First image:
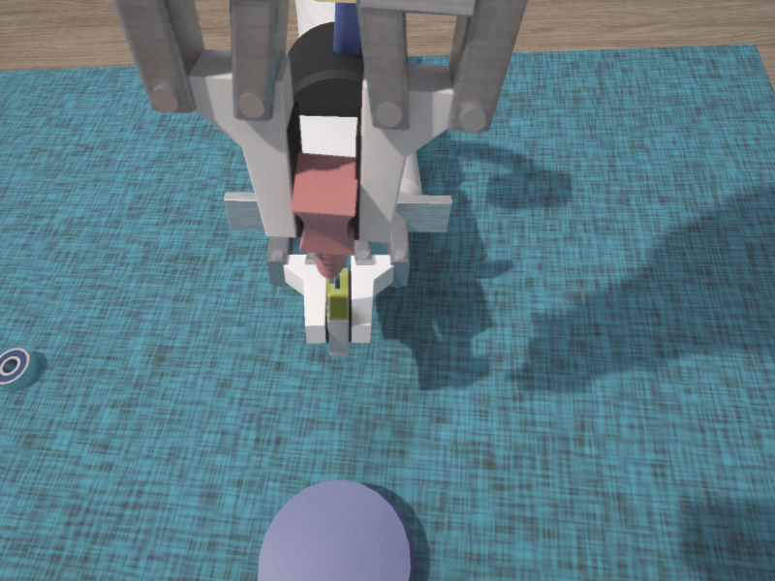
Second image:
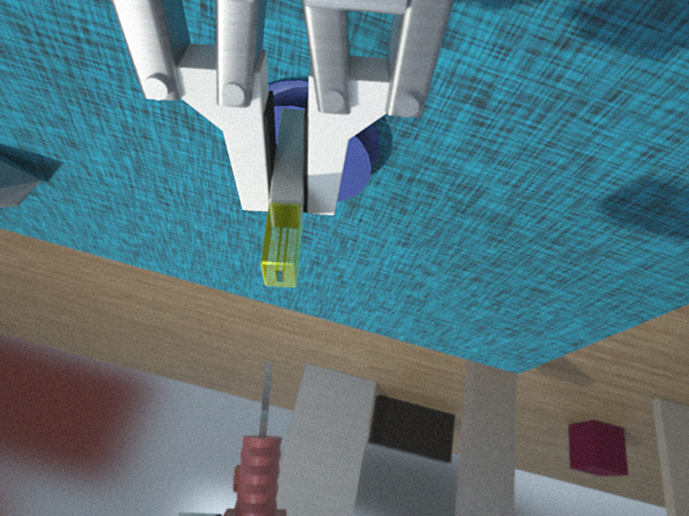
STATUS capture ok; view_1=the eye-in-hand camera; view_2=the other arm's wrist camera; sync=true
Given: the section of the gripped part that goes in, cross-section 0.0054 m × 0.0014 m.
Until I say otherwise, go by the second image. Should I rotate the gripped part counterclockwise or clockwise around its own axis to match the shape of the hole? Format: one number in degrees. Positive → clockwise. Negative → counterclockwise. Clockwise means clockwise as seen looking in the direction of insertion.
-4
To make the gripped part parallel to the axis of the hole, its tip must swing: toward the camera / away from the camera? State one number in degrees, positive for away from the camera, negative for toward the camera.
10
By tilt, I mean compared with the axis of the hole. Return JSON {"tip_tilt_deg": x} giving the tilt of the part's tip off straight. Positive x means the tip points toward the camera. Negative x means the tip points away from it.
{"tip_tilt_deg": 10}
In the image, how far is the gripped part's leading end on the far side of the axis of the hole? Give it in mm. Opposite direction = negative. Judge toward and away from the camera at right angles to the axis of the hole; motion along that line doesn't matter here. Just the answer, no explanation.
8.8
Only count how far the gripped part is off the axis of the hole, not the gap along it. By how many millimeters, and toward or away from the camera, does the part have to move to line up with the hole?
8.8 mm toward the camera.
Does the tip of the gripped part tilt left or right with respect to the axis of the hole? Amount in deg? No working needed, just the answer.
left, 1 deg
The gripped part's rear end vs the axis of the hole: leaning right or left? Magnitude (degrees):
right, 1 deg
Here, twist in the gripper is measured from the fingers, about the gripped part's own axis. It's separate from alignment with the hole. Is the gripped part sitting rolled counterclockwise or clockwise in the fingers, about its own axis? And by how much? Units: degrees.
clockwise, 1 deg
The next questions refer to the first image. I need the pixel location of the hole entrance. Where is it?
(337, 282)
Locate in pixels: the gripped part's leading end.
(332, 275)
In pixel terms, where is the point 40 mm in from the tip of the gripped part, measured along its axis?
(327, 206)
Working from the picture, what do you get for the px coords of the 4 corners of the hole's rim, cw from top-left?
(335, 275), (340, 275), (339, 289), (335, 289)
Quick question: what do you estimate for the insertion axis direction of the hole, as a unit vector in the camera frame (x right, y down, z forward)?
[-0.07, 0.52, 0.85]
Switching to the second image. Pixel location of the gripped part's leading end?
(269, 363)
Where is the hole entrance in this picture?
(279, 276)
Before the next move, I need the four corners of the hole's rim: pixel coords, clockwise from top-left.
(275, 270), (282, 270), (283, 282), (276, 281)
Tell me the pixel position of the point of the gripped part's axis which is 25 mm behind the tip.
(257, 487)
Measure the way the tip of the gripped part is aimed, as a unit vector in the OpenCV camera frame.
[0.04, -0.94, 0.34]
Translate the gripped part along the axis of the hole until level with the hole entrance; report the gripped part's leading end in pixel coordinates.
(277, 292)
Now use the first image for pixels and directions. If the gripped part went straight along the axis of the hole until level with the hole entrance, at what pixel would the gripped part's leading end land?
(333, 304)
